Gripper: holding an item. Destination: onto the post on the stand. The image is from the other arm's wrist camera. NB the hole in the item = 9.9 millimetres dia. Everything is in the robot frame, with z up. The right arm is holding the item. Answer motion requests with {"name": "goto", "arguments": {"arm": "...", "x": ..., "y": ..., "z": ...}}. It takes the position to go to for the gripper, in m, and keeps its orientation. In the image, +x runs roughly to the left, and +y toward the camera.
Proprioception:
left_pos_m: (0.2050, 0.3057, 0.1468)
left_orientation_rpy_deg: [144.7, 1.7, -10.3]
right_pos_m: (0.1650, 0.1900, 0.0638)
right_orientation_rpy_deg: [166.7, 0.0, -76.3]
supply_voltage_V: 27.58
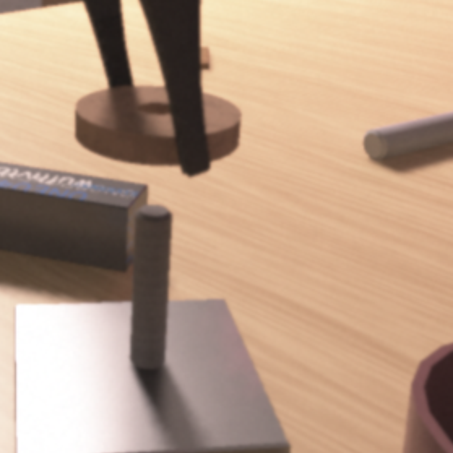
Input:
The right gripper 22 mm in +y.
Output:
{"name": "goto", "arguments": {"arm": "right", "x": 0.1650, "y": 0.2120, "z": 0.0638}}
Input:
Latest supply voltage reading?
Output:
27.58 V
